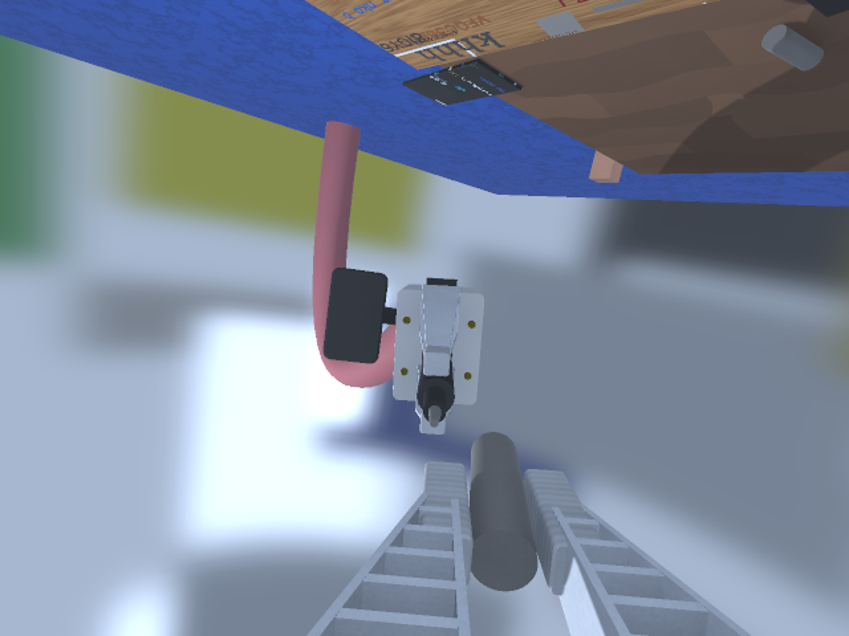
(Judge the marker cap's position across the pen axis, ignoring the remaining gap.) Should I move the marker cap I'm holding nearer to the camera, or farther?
I should move it nearer.

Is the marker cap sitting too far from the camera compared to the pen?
Yes

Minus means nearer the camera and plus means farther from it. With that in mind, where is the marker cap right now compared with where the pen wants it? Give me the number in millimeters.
+2.2 mm

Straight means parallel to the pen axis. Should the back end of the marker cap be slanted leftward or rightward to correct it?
It should be slanted rightward.

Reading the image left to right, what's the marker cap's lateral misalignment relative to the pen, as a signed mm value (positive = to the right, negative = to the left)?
+18.0 mm
